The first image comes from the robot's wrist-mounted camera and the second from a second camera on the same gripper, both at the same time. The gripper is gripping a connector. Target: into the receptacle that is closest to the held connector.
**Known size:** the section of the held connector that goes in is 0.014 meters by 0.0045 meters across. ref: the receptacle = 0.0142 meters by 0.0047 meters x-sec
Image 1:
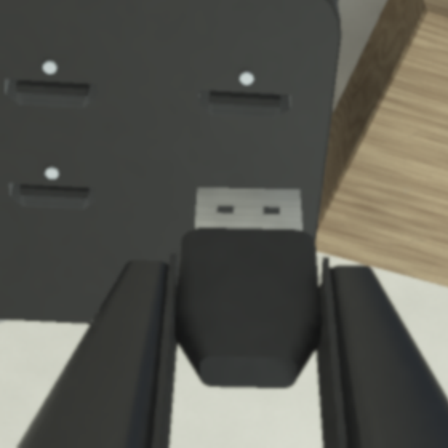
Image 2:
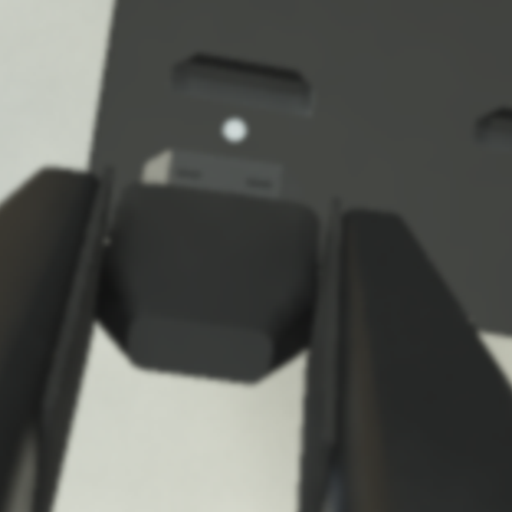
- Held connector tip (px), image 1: [248, 200]
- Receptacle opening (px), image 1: [244, 104]
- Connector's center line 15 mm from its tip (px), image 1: [248, 286]
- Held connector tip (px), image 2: [224, 177]
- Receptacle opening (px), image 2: [243, 82]
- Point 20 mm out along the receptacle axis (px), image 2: [230, 181]
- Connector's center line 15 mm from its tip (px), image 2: [211, 266]
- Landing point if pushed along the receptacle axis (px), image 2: [238, 77]
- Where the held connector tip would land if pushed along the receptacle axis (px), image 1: [248, 107]
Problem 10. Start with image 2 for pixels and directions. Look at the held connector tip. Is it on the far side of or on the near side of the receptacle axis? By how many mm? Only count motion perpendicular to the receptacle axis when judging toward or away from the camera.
Near side, 0.5 mm
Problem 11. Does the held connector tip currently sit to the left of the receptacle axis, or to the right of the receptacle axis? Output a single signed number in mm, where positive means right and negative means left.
-0.6
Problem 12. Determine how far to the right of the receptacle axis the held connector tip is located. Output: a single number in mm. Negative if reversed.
-0.6
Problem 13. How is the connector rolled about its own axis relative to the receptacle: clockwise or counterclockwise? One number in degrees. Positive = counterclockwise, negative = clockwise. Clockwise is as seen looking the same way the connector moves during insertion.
2.3
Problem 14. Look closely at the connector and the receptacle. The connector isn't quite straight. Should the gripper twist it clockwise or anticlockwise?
clockwise
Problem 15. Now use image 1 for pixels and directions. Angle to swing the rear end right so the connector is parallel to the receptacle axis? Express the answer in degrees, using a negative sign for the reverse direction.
0.0
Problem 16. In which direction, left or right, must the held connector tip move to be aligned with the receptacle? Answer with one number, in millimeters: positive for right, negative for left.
-0.6
